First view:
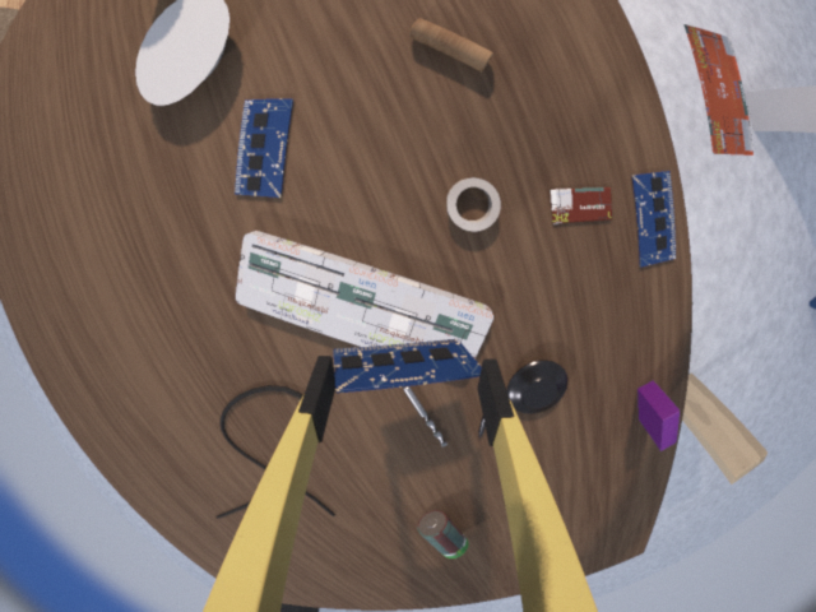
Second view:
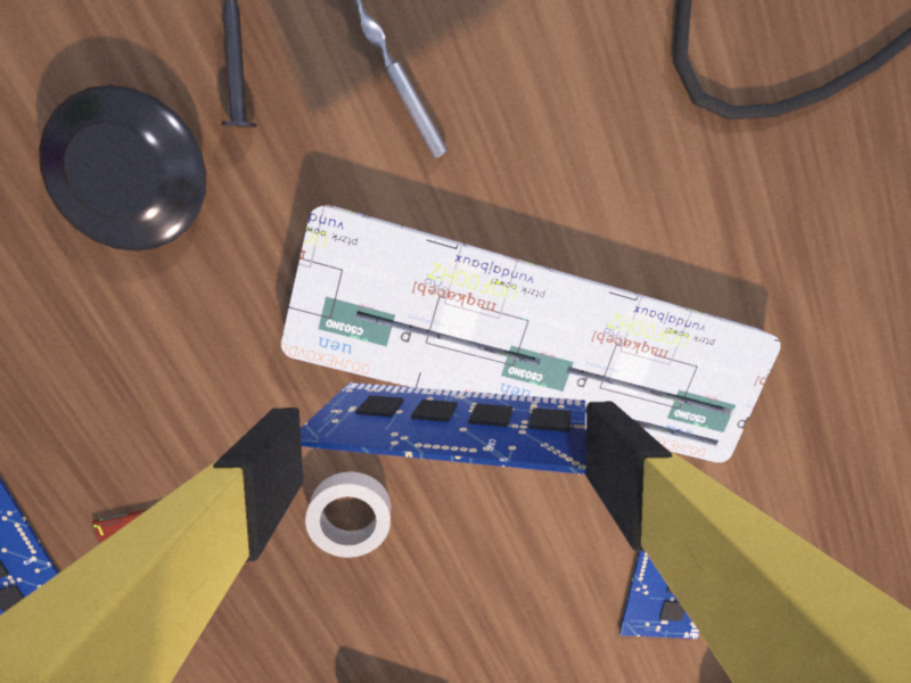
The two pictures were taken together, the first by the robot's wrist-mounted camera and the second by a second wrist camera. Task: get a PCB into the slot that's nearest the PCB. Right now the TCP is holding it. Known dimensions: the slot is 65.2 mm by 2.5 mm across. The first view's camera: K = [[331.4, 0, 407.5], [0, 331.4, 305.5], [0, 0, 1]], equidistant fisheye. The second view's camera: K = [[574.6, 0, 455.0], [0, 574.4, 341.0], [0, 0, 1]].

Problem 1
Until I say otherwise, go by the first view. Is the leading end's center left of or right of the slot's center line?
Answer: left
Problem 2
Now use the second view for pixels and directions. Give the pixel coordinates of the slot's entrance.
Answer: (450,338)
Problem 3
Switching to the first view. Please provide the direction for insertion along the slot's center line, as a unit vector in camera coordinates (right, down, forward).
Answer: [0.06, -0.37, 0.93]
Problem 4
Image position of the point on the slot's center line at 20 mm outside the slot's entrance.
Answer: (401,329)
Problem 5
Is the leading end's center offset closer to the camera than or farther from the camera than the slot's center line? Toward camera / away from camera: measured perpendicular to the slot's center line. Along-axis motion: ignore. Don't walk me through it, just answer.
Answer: closer
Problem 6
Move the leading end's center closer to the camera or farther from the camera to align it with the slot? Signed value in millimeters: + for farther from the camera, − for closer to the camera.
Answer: +2.4
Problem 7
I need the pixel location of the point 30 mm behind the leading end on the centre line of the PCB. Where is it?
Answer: (412,377)
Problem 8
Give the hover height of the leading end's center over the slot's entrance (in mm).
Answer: 44.3 mm
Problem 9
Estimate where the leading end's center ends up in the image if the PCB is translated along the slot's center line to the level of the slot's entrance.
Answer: (403,311)
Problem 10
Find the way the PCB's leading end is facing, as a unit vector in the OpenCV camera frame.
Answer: [-0.23, -0.35, 0.91]
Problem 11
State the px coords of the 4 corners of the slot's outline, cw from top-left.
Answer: (355,297), (453,329), (451,332), (354,301)
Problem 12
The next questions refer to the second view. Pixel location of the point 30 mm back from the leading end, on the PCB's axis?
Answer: (435,444)
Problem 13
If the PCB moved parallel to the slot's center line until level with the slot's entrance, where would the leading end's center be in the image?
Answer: (451,345)
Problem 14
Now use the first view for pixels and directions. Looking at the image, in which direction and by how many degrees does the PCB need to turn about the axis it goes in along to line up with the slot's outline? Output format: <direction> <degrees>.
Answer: clockwise 17
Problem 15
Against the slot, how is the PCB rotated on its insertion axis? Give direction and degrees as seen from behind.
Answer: Anticlockwise 17°
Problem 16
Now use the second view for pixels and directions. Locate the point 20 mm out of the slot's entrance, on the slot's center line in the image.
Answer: (454,356)
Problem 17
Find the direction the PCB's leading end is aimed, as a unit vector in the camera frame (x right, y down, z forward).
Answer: [0.21, -0.29, 0.93]
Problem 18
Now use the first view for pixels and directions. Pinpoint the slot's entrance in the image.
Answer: (404,315)
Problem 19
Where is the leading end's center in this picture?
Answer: (397,345)
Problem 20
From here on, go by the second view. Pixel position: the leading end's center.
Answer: (462,393)
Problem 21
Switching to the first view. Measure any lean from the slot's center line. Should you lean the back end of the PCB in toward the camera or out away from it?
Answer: away
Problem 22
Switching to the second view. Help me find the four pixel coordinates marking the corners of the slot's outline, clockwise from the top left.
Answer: (357,310), (539,358), (537,365), (355,317)
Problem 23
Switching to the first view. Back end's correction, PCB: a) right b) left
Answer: b
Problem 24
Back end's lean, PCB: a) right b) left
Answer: a
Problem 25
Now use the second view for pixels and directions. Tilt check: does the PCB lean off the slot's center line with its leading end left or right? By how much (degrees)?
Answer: right, 16°
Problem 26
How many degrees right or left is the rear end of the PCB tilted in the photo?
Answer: 16° left.
